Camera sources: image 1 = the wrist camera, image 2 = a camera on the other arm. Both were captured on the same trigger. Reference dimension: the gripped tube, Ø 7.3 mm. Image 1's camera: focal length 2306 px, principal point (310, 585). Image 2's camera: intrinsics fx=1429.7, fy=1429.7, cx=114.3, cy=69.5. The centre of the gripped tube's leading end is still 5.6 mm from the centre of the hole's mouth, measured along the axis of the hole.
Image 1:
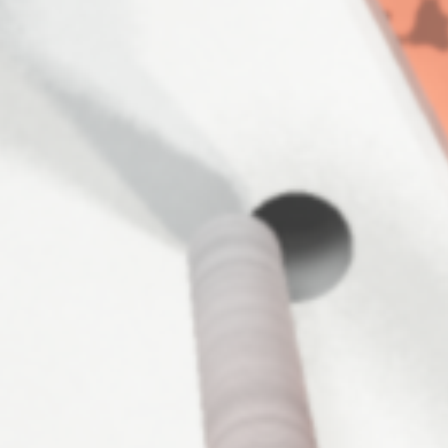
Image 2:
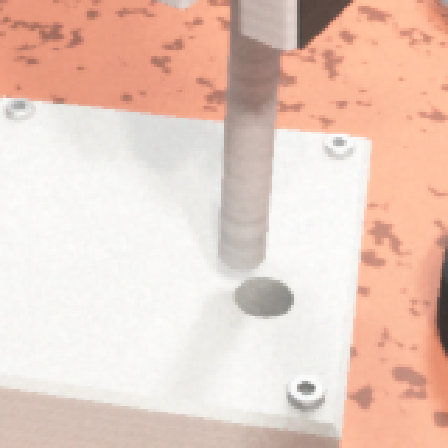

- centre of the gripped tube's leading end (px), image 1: (233, 258)
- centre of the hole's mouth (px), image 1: (296, 247)
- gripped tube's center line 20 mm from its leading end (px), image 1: (248, 362)
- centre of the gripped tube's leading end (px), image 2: (242, 252)
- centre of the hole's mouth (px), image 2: (264, 297)
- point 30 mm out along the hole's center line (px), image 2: (274, 139)
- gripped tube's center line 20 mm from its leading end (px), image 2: (248, 156)
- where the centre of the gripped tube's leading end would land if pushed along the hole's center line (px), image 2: (240, 280)
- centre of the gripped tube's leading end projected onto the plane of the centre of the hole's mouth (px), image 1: (234, 237)
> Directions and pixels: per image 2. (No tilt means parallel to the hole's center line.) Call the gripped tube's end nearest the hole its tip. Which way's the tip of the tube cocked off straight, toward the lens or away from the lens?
Away
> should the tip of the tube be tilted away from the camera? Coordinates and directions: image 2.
no
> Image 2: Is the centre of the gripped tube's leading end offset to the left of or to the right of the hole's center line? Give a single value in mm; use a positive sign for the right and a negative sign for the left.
-4
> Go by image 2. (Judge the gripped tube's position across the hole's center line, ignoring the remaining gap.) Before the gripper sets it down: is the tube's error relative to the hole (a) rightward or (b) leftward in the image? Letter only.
b
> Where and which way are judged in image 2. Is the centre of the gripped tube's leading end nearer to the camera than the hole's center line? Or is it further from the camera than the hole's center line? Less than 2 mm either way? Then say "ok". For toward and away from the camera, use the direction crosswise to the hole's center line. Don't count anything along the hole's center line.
further
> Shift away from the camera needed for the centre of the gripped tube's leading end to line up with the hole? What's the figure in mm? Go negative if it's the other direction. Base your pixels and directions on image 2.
-3
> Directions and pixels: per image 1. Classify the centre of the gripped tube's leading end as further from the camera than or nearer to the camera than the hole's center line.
nearer
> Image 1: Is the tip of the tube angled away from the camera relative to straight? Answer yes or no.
no
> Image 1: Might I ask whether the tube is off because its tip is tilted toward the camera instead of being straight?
Yes
